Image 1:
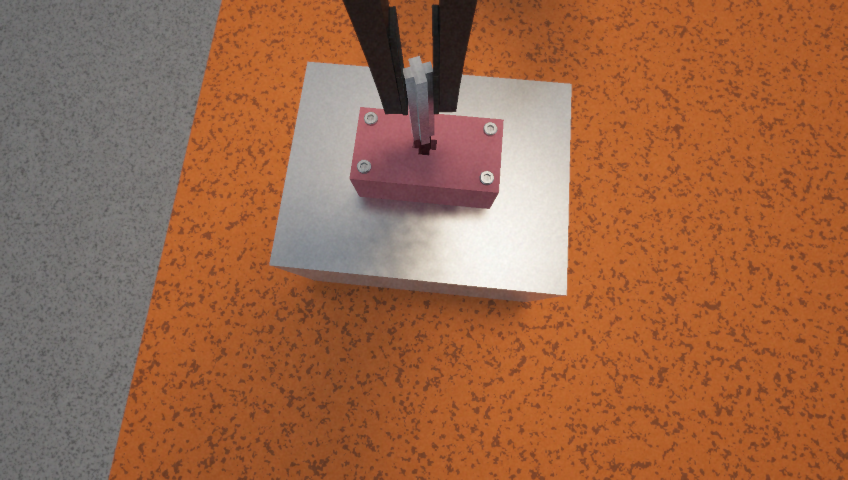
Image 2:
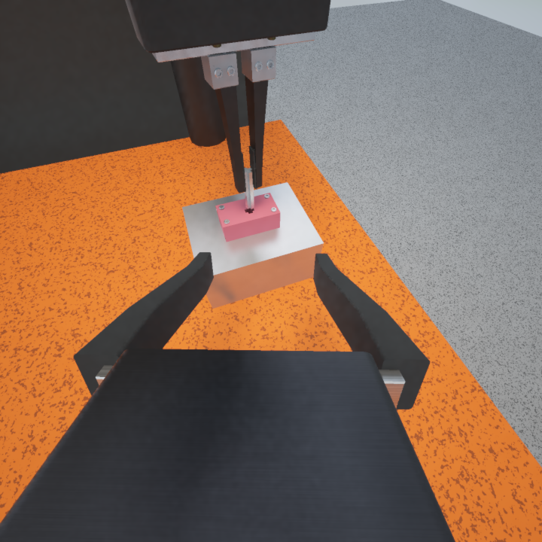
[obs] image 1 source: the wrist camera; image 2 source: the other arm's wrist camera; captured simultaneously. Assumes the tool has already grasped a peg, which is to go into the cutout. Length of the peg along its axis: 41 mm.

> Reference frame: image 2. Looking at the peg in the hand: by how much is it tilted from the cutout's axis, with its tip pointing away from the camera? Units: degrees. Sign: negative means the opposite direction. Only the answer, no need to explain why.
-2.3

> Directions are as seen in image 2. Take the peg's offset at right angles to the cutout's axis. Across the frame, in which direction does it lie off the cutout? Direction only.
right

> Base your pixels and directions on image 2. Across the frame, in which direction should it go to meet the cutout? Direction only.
left

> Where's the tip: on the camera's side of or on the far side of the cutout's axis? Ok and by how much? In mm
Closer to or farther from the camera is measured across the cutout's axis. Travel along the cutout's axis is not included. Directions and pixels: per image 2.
1 mm to the camera's side

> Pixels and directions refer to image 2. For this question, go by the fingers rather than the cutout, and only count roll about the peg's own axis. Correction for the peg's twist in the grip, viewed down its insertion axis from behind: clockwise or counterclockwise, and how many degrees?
Clockwise 14.2°

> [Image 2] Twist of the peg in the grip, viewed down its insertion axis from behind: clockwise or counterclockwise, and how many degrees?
Counterclockwise 14.2°

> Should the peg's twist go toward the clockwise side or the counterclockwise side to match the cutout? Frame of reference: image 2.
clockwise
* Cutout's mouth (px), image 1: [424, 143]
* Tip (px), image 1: [423, 134]
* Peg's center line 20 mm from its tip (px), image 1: [420, 108]
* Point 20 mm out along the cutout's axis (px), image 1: [424, 118]
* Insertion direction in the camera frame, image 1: [0.01, 0.21, 0.98]
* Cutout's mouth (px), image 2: [249, 210]
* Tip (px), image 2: [250, 206]
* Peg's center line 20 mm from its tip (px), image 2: [248, 190]
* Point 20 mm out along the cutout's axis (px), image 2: [248, 195]
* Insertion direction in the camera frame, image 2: [0.00, 0.54, 0.84]
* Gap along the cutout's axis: 6 mm
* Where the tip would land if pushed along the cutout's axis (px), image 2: [250, 210]
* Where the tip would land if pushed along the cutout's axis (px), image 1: [423, 141]

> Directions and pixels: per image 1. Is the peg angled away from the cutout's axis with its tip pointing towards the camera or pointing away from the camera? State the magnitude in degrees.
1.9° away
